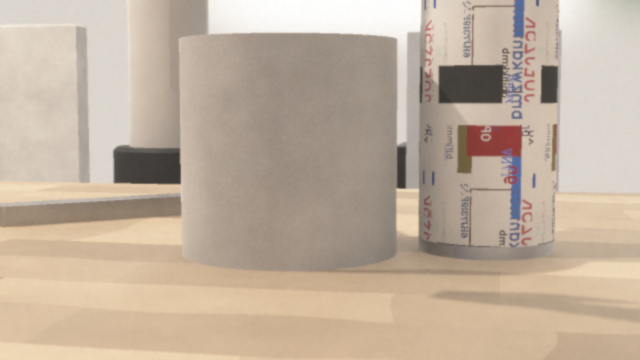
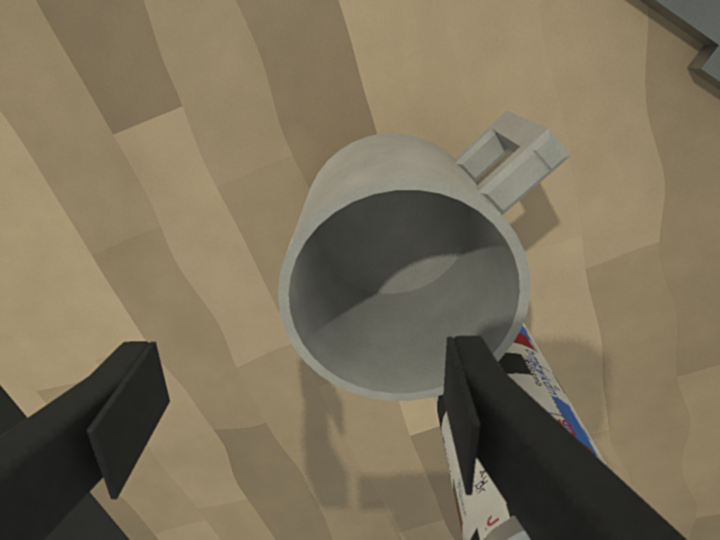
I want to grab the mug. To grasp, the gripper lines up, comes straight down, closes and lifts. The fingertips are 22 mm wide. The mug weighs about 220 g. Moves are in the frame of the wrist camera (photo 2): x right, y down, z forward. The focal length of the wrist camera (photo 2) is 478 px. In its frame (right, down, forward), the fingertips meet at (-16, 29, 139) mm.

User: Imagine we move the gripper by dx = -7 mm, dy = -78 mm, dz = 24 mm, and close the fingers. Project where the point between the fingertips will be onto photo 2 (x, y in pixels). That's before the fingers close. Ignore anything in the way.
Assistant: (292, 127)

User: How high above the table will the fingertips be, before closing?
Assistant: 53 mm

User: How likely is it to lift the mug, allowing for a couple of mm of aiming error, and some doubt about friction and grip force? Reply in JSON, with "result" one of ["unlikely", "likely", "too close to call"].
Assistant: {"result": "unlikely"}

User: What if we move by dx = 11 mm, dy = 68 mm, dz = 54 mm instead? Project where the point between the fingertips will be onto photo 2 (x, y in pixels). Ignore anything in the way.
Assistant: (346, 510)

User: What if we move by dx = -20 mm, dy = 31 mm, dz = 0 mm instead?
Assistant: (236, 475)

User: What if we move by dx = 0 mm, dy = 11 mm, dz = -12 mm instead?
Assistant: (298, 420)

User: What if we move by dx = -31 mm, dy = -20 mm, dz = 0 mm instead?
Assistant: (197, 299)
